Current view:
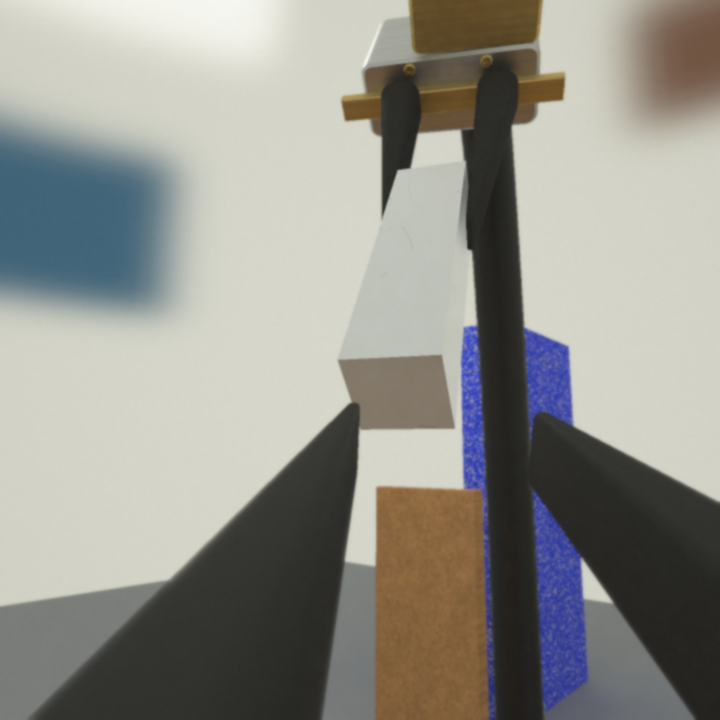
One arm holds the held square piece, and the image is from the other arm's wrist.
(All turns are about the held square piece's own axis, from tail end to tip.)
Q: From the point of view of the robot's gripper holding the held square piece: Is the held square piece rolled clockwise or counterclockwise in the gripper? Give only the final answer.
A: Clockwise
